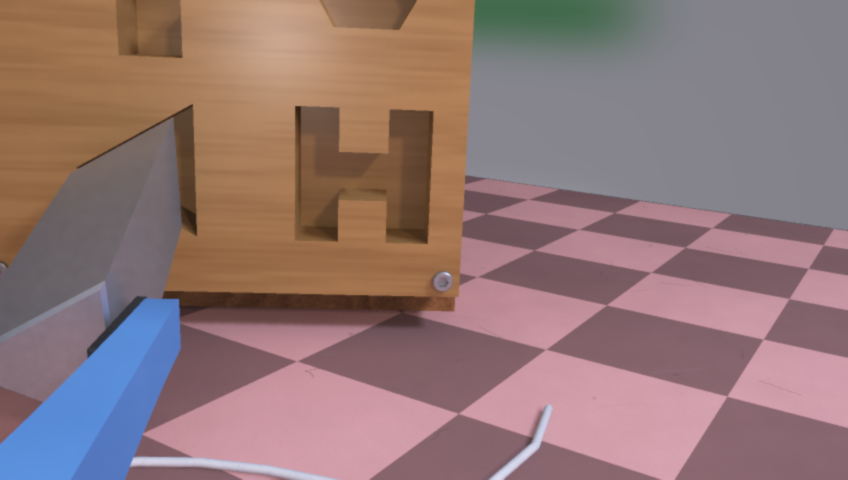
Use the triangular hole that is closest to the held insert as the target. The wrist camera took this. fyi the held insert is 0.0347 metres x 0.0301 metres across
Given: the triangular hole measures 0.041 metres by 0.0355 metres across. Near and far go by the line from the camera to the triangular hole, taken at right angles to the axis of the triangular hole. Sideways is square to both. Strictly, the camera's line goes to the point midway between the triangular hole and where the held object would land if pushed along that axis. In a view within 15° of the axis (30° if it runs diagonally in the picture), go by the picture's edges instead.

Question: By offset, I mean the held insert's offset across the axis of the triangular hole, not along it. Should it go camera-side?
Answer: Yes.
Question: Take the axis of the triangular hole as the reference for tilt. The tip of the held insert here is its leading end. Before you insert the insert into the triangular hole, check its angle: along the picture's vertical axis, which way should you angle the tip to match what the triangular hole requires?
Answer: Down
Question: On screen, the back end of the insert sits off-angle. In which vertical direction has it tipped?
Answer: Down
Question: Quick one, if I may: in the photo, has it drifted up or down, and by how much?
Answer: Up, 1.4 mm
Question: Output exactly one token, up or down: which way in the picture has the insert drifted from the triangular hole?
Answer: up
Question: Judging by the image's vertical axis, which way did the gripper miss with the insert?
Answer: Up
